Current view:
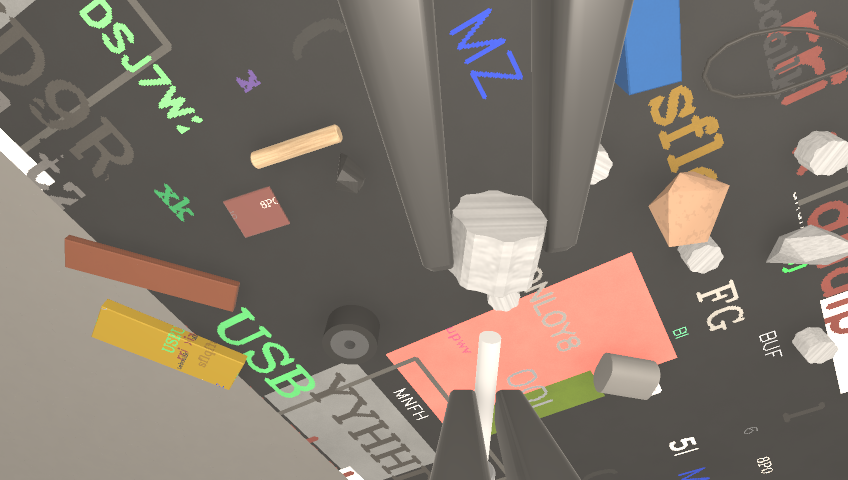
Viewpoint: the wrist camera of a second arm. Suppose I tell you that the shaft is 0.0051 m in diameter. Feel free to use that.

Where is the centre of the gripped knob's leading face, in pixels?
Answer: [491, 268]
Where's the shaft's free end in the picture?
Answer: [490, 337]
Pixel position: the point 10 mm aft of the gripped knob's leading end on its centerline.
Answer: [497, 231]
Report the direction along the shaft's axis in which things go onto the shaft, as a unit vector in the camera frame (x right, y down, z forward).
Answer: [-0.03, 0.90, 0.43]
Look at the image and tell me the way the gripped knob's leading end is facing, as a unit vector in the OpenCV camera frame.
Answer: [-0.06, 0.82, 0.57]
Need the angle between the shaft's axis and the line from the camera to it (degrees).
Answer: 55°
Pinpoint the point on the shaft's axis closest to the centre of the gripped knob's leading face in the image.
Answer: [496, 270]
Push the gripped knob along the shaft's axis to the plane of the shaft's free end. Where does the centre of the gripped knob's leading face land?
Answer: [485, 334]
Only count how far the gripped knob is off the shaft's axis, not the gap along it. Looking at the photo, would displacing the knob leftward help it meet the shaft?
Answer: No
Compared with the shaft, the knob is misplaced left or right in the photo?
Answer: Left
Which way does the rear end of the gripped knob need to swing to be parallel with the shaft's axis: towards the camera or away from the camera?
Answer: Away
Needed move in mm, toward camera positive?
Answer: 1 mm
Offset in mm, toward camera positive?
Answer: -1 mm
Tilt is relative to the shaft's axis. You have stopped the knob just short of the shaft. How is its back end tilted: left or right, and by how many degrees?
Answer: Right, 4°
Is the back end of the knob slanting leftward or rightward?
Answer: It slants rightward.
